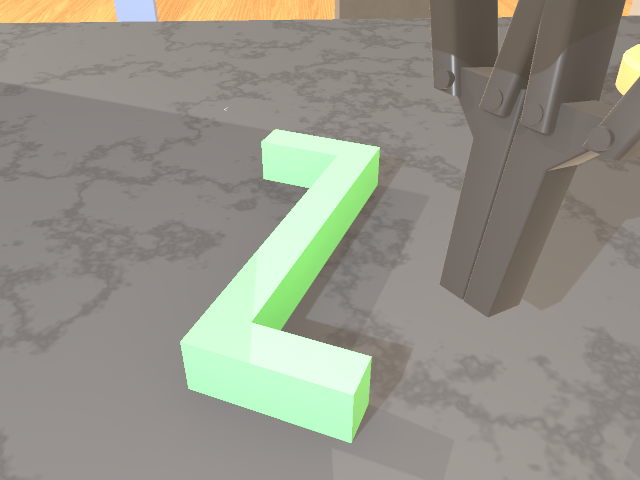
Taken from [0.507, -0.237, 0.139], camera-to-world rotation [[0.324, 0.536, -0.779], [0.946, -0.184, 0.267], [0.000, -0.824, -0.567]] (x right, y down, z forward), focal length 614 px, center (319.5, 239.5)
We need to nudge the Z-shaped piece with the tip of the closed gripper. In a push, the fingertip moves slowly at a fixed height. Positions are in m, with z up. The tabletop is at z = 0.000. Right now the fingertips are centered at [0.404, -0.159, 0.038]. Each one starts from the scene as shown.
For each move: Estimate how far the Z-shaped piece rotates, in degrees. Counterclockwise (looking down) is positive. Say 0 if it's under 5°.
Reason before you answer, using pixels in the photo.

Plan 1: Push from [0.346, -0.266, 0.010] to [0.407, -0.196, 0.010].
Center of mass: [303, 244]
Path: [63, 321] to [345, 411]
Looking along the push, its line passes 0.068 m right of the center of mass.
Pushing on the right turns it counterclockwise.
Answer: 28

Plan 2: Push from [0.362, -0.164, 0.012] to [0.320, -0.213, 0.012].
Center of mass: [303, 244]
Path: [387, 280] to [216, 239]
Looking along the push, its line passes 0.013 m left of the center of mass.
Pushing on the left turns it clockwise.
Answer: -31

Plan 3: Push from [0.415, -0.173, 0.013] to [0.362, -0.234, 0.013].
Center of mass: [303, 244]
Path: [439, 405] to [173, 325]
Looking along the push, its line passes 0.059 m left of the center of mass.
Pushing on the left turns it clockwise.
Answer: -36
